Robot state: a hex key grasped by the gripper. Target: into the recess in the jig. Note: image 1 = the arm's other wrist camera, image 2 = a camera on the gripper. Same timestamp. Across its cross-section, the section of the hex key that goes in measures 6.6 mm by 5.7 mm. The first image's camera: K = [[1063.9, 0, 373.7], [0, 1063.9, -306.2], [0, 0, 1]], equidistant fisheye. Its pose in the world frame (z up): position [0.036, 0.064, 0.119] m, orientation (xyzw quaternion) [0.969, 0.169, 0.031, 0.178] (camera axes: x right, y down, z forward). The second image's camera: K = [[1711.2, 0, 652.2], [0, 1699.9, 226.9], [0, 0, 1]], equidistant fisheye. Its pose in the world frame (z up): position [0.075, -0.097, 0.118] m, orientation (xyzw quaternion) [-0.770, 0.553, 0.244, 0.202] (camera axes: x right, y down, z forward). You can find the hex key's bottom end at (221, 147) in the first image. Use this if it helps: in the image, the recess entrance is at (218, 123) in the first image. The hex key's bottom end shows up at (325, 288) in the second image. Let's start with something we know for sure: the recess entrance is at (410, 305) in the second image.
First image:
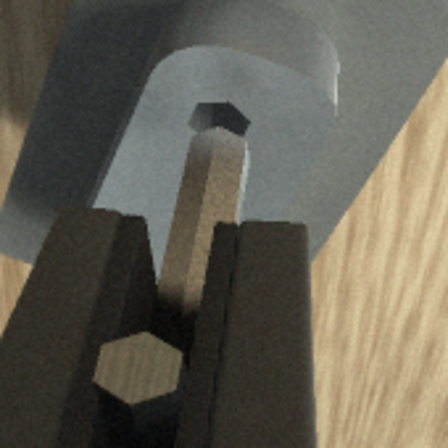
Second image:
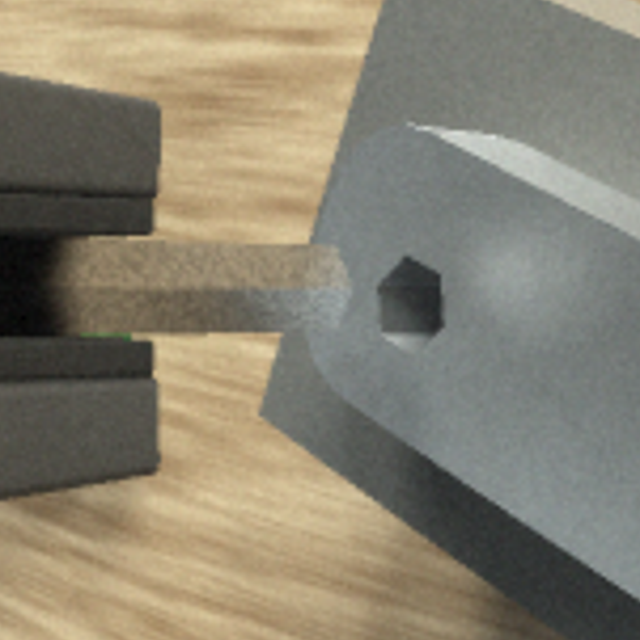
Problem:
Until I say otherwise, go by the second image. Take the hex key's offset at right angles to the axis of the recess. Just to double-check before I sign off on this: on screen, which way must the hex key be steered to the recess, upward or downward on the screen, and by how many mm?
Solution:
Downward, 1.1 mm
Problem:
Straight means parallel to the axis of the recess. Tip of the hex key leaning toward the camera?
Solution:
Yes
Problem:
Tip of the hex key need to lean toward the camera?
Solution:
No
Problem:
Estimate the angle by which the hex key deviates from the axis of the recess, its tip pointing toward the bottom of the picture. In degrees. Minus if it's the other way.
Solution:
-1
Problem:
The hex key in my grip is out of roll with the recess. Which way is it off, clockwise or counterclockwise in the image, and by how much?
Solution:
Counterclockwise, by 23°.
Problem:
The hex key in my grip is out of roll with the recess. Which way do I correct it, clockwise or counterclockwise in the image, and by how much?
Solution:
Clockwise, by 23°.
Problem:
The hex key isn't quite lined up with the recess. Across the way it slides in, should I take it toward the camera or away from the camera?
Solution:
toward
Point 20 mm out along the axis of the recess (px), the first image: (195, 264)
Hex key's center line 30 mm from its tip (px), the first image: (175, 382)
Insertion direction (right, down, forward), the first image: [0.00, -0.36, 0.93]
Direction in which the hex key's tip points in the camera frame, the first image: [0.01, -0.32, 0.95]
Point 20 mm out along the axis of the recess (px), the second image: (178, 302)
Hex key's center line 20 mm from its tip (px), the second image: (71, 287)
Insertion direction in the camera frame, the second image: [0.60, 0.04, 0.80]
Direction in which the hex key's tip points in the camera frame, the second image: [0.63, 0.03, 0.77]
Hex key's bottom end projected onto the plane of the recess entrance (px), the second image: (387, 289)
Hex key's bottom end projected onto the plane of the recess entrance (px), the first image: (227, 108)
